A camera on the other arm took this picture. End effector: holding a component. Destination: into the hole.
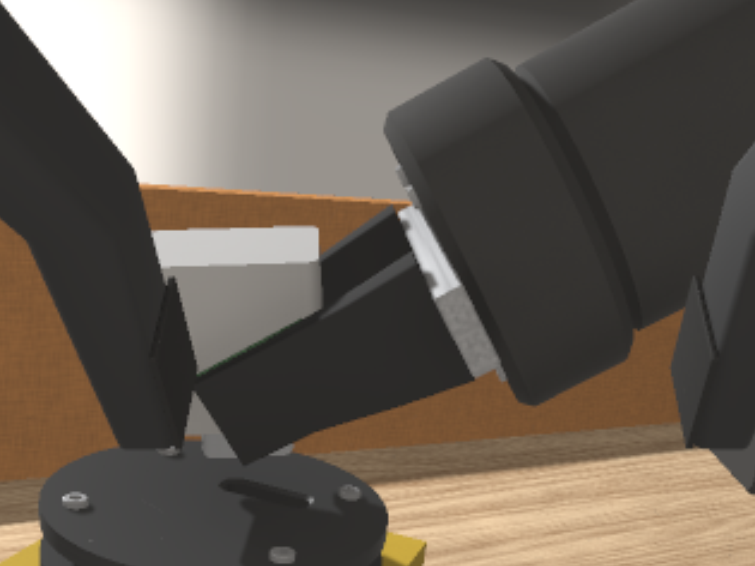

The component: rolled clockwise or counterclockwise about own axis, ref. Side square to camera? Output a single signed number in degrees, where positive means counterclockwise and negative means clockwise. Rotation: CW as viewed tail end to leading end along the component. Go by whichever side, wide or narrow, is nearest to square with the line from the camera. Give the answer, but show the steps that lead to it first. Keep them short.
Across its leading end, its midline runs from (206, 453) to (291, 449)
Square to the camera, that would run from (206, 454) to (291, 447)
So it's rolled about 5° clockwise
Final answer: -5

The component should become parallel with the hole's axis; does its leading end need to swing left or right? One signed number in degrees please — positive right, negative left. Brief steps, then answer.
Leading end at (249, 451)
30 mm back along its center line: (237, 332)
If it were straight, that would be at (257, 330)
The difference has a component of 19.8 px left
At about 4.39 px/mm, that's 19.8 / 4.39 = 4.5 mm
Its tail end leans asin(4.5 / 30) = 9° that way, so its leading end points right
Final answer: -9

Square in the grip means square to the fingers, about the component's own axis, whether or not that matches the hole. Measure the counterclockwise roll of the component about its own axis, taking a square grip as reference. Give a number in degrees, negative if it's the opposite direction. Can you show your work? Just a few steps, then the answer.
Across its leading end, its midline runs from (206, 453) to (291, 449)
Square in the fingers, that would run from (206, 453) to (291, 449)
So it's rolled about 0°
Final answer: 0

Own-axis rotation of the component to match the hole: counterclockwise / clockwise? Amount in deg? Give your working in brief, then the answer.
Across its leading end, its midline runs from (206, 453) to (291, 449)
Matched to the hole, that would run from (211, 446) to (288, 456)
So it's rolled about 22° counterclockwise
Final answer: clockwise, 22°

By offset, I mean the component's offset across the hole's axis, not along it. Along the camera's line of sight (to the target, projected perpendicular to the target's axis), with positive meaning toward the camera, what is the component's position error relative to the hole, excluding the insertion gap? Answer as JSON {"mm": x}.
{"mm": -4.5}

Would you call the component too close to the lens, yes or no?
No

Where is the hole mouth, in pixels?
(266, 492)

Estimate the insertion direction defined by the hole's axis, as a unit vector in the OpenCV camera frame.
[-0.14, 0.90, 0.41]

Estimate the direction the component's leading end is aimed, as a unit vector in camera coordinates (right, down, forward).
[0.01, 0.88, 0.47]

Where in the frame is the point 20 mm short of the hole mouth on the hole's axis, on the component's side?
(272, 415)

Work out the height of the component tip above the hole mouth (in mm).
8.7 mm

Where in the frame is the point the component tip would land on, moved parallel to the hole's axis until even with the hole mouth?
(247, 484)

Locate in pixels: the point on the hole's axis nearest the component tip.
(268, 459)
